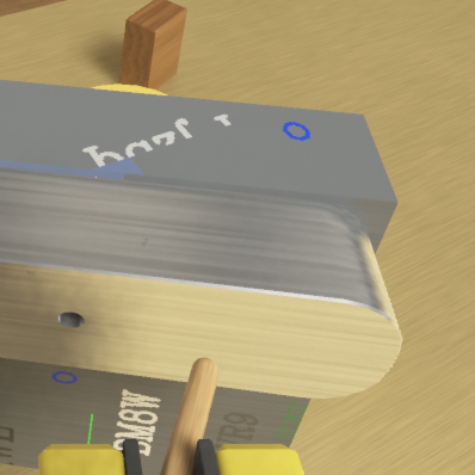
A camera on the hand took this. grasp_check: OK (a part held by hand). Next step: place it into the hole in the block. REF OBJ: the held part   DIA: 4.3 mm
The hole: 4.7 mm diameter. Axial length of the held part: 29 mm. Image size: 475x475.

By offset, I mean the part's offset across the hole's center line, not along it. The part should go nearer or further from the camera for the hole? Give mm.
Further, 4.6 mm.

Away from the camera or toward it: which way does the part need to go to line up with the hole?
away

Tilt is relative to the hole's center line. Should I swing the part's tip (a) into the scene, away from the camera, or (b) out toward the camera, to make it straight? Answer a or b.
b

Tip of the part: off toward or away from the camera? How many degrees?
Away, 5.1°

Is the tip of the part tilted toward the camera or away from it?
away

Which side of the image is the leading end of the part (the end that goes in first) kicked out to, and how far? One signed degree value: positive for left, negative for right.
-17.6°

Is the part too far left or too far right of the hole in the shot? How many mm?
Right, 23.2 mm

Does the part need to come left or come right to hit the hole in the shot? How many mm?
Left, 23.2 mm

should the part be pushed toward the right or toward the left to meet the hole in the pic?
toward the left
